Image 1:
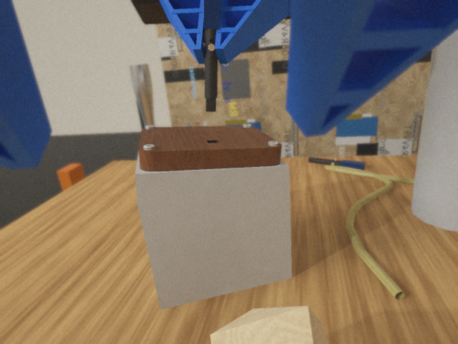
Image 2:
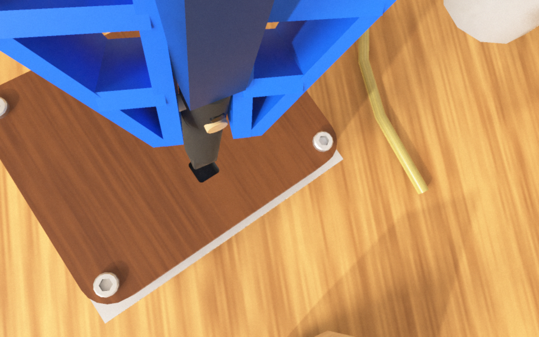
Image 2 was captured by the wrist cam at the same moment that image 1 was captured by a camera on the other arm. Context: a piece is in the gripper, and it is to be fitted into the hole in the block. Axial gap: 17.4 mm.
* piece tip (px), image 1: (210, 111)
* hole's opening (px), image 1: (212, 141)
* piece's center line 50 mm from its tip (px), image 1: (211, 10)
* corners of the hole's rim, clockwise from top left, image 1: (206, 140), (217, 140), (219, 142), (208, 143)
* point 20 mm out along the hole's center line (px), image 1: (213, 106)
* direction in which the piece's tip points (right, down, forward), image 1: [-0.03, 0.94, 0.33]
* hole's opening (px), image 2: (204, 167)
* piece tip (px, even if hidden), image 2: (201, 154)
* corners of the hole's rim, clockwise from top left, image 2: (187, 164), (207, 151), (220, 171), (200, 184)
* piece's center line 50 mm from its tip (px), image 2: (206, 33)
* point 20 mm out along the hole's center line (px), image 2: (205, 147)
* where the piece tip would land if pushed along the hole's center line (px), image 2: (200, 171)
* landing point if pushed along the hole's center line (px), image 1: (210, 141)

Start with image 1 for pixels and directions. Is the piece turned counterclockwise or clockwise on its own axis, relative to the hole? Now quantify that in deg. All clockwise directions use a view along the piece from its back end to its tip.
clockwise, 9°

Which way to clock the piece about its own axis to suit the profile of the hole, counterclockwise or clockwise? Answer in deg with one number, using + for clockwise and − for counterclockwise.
-9

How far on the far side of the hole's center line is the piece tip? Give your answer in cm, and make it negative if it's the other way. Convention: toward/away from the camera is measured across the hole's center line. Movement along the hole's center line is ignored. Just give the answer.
-0.06

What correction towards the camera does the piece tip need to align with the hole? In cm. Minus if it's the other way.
-0.06

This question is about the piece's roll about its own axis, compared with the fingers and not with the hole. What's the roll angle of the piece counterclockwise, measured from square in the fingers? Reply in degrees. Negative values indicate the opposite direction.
17

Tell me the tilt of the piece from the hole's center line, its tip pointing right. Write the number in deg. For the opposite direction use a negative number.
0
